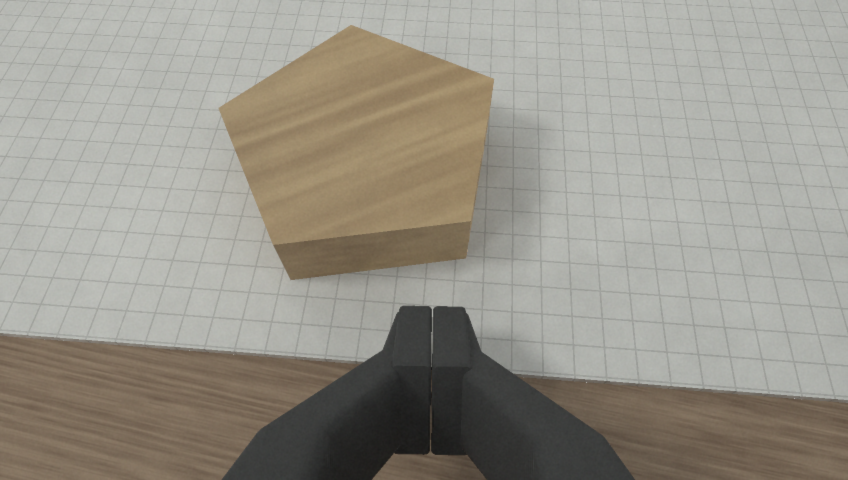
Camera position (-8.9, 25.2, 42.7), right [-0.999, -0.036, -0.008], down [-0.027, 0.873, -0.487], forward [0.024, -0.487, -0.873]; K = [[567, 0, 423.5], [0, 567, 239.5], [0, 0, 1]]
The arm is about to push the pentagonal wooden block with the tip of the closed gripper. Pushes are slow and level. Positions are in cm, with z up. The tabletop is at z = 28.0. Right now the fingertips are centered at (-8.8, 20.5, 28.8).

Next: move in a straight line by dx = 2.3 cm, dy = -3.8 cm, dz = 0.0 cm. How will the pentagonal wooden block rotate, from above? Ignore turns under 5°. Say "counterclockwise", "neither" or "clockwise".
clockwise

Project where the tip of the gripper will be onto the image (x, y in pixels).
(357, 214)

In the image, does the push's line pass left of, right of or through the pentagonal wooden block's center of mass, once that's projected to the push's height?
Left of it

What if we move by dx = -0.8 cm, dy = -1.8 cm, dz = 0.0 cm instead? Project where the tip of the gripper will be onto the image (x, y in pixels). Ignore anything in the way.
(462, 280)

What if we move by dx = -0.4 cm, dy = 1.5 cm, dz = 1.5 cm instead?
(447, 392)

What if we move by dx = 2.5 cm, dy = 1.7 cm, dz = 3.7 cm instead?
(291, 362)

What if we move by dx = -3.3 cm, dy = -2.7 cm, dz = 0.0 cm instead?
(554, 253)
